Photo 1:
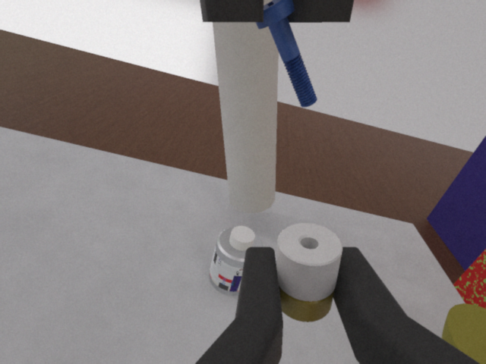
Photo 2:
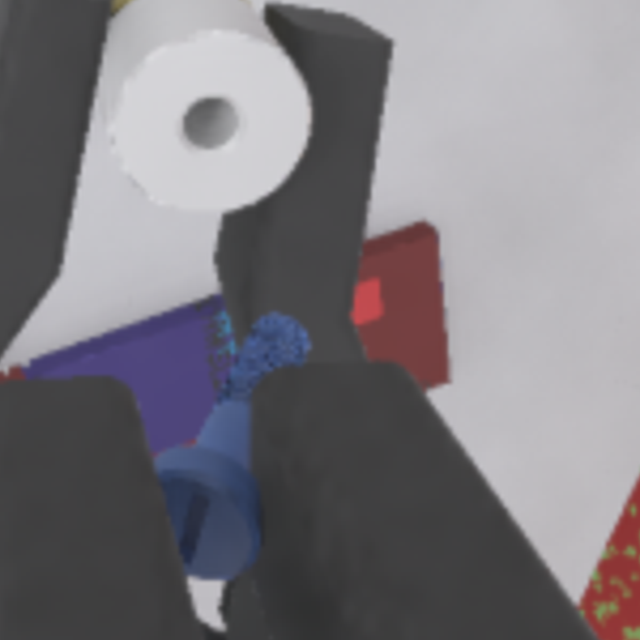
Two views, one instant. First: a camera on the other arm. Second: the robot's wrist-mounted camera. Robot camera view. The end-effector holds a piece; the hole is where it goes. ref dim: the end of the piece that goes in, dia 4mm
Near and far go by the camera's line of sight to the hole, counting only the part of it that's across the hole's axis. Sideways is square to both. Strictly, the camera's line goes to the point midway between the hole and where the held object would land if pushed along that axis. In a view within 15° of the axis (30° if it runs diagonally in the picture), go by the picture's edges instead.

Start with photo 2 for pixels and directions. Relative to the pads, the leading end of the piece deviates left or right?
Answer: Right
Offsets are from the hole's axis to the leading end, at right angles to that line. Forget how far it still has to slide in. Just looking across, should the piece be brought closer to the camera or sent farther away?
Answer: farther away
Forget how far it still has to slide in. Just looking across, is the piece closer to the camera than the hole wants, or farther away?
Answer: closer
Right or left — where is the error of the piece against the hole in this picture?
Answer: Left
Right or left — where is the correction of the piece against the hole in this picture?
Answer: Right
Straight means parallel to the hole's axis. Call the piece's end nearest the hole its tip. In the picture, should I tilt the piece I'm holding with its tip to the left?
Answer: Yes
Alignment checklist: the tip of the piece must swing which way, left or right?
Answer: left
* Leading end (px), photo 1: (309, 102)
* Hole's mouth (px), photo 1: (309, 241)
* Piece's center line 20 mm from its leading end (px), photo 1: (272, 9)
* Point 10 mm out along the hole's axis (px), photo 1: (313, 212)
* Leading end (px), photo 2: (280, 338)
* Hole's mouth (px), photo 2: (212, 126)
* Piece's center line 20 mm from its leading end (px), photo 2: (197, 518)
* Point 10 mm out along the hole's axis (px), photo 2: (236, 173)
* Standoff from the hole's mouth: 39.1 mm
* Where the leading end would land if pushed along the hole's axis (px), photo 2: (174, 111)
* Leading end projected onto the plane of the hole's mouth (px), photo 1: (296, 239)
